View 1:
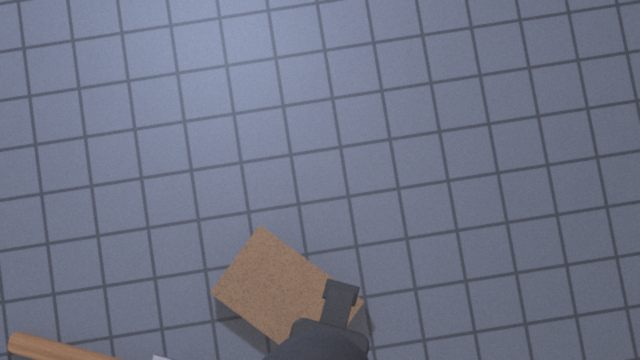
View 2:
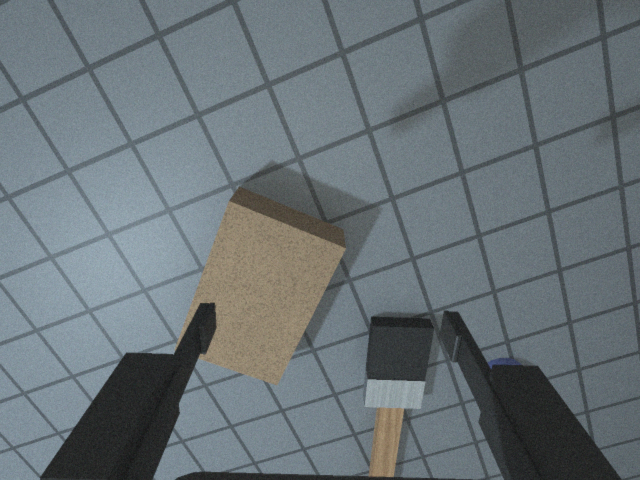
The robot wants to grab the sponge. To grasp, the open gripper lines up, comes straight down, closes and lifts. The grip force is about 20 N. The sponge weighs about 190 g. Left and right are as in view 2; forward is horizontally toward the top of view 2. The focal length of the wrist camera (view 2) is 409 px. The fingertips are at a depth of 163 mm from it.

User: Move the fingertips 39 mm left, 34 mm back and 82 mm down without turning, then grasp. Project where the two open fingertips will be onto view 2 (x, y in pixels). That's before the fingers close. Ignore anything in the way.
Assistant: (190, 287) and (336, 293)

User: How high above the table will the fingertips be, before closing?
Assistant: 26 mm

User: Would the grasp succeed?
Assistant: Yes.

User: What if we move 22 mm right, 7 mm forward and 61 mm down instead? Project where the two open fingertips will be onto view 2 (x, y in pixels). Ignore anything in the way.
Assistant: (283, 240) and (452, 246)

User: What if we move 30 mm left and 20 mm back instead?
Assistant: (148, 355) and (364, 362)

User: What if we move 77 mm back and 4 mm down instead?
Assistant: (233, 447) and (421, 453)

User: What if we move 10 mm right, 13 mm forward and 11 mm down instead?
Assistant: (244, 273) and (461, 281)

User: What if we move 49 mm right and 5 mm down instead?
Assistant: (339, 308) and (558, 315)

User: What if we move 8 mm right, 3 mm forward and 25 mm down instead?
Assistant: (245, 279) and (443, 286)

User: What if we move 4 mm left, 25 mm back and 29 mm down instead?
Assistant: (227, 325) and (411, 331)
